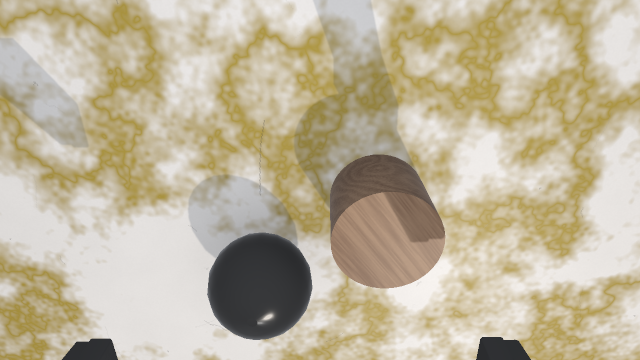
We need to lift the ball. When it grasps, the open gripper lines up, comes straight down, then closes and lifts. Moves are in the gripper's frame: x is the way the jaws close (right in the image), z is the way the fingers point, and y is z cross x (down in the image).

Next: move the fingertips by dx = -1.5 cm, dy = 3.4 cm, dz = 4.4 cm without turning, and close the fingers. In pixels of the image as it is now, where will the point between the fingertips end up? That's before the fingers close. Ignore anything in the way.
(270, 333)

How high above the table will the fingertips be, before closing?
2.6 cm

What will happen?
It slips out as the fingers close.

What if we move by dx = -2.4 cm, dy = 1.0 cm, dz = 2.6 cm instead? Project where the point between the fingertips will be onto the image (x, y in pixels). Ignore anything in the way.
(235, 321)
